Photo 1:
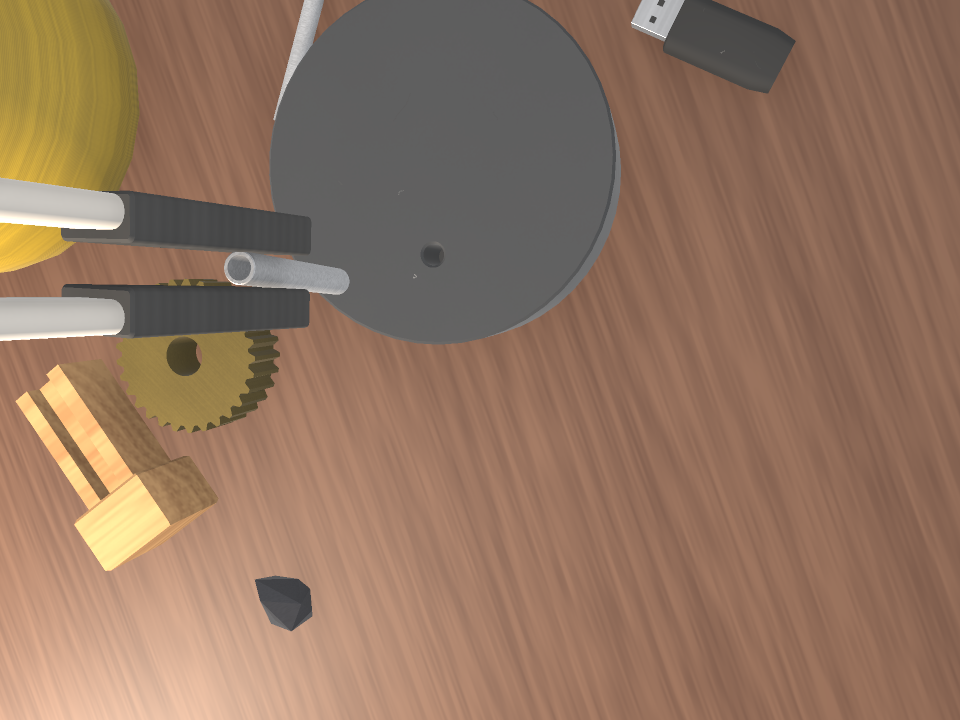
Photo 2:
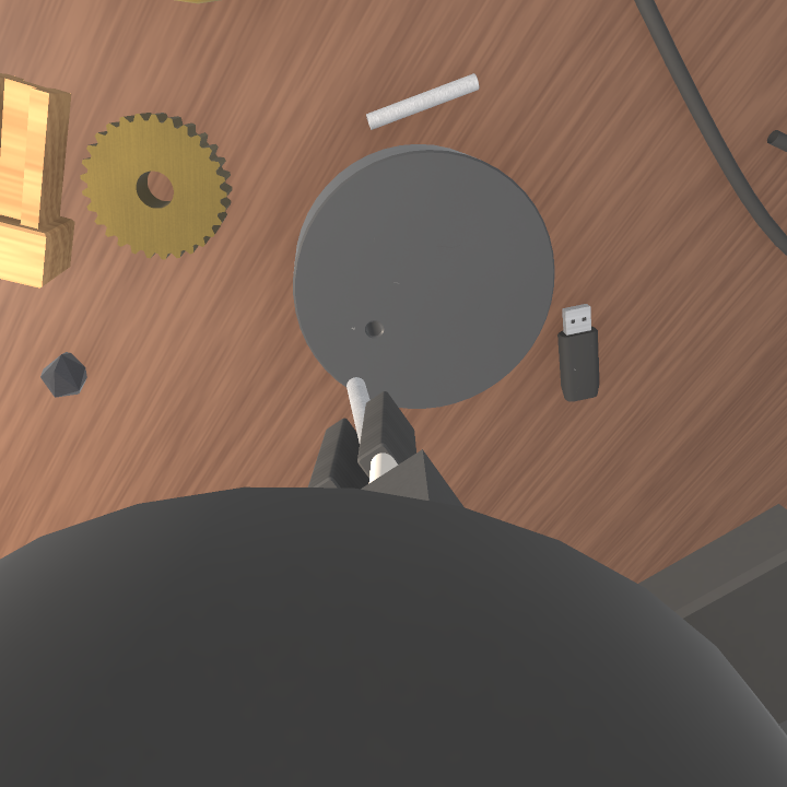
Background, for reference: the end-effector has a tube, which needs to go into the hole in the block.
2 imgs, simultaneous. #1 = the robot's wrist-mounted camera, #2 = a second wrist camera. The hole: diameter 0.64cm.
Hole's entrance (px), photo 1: [433, 254]
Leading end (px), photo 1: [337, 281]
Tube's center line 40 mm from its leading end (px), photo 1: [253, 269]
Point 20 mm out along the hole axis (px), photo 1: [413, 251]
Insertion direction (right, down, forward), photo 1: [0.22, -0.09, 0.97]
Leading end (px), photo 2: [356, 386]
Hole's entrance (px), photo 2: [374, 329]
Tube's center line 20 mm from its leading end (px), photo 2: [362, 411]
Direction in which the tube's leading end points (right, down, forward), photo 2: [-0.15, -0.40, 0.91]
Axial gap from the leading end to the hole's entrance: 56.7 mm
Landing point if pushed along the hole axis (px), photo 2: [347, 328]
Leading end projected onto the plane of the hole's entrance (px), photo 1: [410, 282]
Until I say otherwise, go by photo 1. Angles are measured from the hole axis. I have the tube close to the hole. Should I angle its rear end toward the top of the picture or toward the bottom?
Bottom
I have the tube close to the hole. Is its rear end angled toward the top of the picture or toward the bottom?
Top
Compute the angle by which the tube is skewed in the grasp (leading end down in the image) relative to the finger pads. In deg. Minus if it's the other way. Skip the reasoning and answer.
3
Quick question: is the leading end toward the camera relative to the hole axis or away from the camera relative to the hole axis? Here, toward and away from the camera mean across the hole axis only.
Away
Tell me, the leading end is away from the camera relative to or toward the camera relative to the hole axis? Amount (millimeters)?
Away, 6.5 mm
